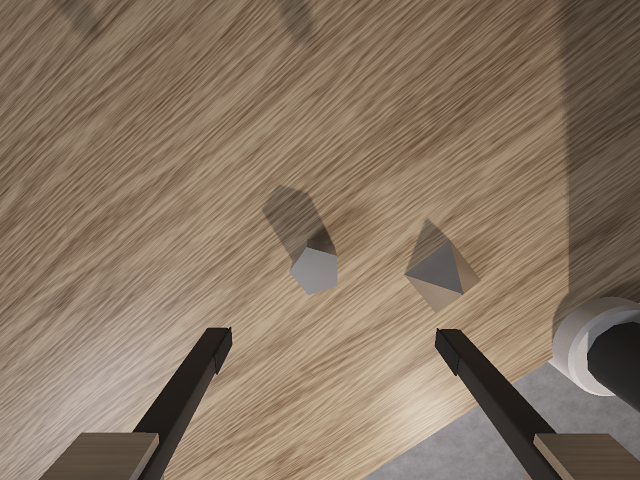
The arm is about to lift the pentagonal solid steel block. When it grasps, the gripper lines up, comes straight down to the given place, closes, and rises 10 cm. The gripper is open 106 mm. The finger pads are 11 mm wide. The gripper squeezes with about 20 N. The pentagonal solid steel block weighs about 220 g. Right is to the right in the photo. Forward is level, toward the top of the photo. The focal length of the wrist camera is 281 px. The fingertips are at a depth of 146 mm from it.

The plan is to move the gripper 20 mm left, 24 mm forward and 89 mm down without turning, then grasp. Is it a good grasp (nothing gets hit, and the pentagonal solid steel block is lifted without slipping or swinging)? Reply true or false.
true

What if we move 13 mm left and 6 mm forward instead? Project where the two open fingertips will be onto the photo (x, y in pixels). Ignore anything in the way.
(205, 325) and (411, 327)

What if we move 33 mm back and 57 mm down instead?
(257, 333) and (400, 334)

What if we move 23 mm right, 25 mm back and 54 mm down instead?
(287, 324) and (432, 325)

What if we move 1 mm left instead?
(230, 335) and (434, 337)

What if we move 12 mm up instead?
(224, 349) and (445, 350)

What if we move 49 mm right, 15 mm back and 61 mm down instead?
(323, 307) and (465, 308)

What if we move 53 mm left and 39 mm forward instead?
(117, 264) and (335, 266)

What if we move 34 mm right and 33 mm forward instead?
(296, 274) and (509, 276)
